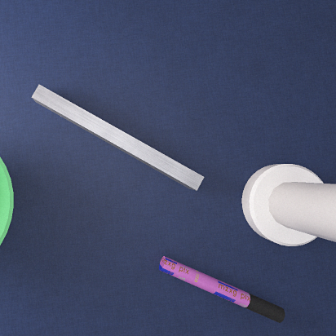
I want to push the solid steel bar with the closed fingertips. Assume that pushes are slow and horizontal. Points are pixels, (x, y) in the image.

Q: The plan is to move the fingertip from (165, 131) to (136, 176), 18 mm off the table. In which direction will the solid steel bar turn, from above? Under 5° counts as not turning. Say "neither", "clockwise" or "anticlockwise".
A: clockwise
